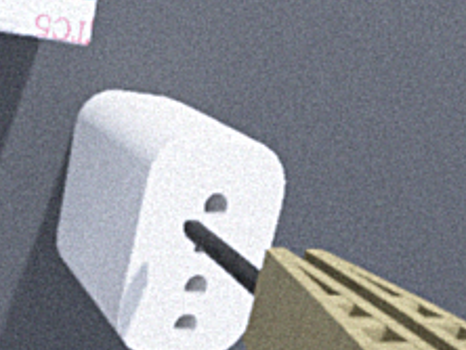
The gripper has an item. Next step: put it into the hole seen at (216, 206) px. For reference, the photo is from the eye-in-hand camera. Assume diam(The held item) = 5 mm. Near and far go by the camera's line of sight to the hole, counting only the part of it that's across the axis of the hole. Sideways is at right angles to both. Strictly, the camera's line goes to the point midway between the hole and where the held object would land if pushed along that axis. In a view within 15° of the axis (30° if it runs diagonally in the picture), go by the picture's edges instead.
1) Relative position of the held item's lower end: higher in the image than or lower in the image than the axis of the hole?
Lower
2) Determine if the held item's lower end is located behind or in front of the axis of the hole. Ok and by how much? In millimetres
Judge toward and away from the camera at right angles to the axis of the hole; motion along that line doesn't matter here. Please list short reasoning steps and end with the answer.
Tip at (187, 224), hole at (216, 206)
Gap along the axis ≈ 10.5 mm
Pushed straight in, it lands at (167, 208)
Its miss has a component of 38.4 px toward the viewer
Scale that way ≈ 3.57 px/mm
Offset = 38.4 / 3.57 = 10.8 mm
So: In front, 10.8 mm
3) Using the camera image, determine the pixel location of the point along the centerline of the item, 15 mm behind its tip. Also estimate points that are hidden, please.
(218, 250)
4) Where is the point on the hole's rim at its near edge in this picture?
(206, 199)
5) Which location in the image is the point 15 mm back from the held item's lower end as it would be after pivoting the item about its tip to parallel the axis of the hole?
(217, 250)
